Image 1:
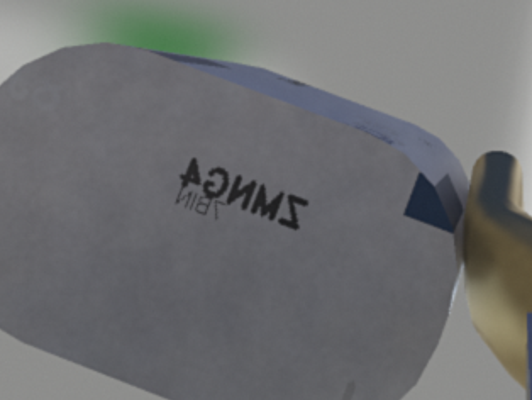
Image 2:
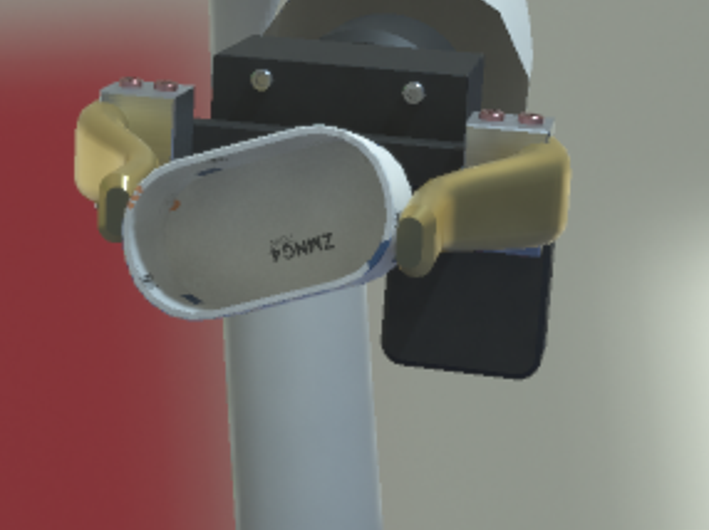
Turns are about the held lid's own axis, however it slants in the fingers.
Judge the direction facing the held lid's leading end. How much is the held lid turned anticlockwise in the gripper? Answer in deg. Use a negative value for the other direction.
20
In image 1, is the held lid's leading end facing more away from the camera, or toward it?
Away
